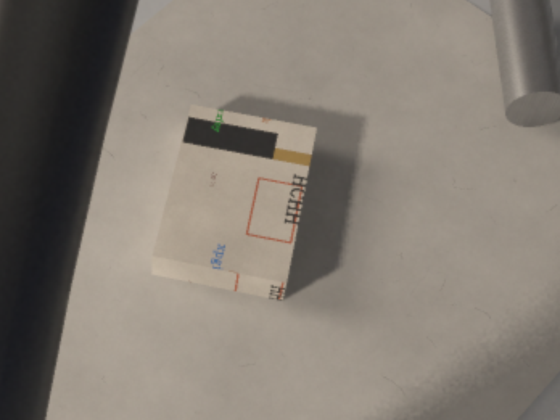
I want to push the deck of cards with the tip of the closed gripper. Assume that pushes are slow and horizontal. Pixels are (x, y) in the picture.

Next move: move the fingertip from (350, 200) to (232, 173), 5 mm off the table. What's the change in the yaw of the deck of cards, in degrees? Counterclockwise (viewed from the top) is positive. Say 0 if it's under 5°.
33
